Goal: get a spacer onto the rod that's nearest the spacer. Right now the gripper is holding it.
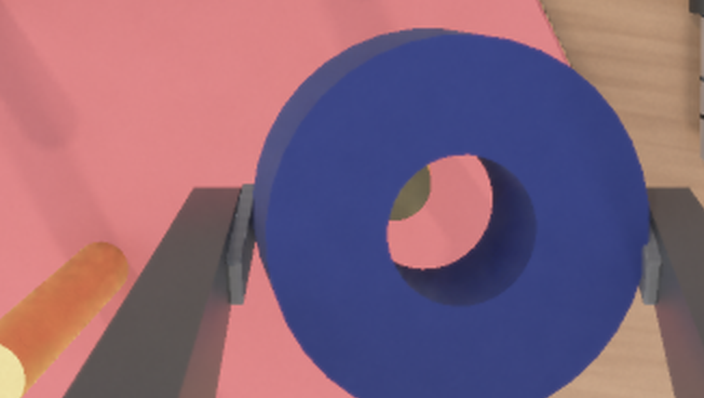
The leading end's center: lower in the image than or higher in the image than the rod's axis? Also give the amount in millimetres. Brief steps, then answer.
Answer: Leading end at [426, 202], rod at [393, 183]
Gap along the axis ≈ 6.3 mm
Pushed straight on, it lands at [426, 194]
Its miss has a component of 10.6 px down in the image
Scale that way ≈ 7.18 px/mm
Offset = 10.6 / 7.18 = 1.5 mm
So: 1.5 mm lower
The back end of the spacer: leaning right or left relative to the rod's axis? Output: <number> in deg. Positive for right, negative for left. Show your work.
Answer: Leading end at [426, 202]
20 mm back along its center line: [460, 229]
If it were straight, that would be at [428, 231]
The difference has a component of 32.1 px right
At about 8.42 px/mm, that's 32.1 / 8.42 = 3.8 mm
Its back end leans asin(3.8 / 20) = 11° that way, so its leading end points left
So: 11
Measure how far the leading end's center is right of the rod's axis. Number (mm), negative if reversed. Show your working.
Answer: Leading end at [426, 202], rod at [393, 183]
Gap along the axis ≈ 6.3 mm
Pushed straight on, it lands at [426, 194]
Its miss has a component of 33.1 px right
Scale that way ≈ 7.25 px/mm
Offset = 33.1 / 7.25 = 4.6 mm
So: 4.6
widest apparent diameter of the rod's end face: 76 px
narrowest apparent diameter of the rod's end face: 75 px
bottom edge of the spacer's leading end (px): [427, 372]
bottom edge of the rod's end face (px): [393, 220]
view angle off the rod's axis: 9°
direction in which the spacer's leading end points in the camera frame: [-0.19, -0.07, 0.98]
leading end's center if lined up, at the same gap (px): [392, 191]
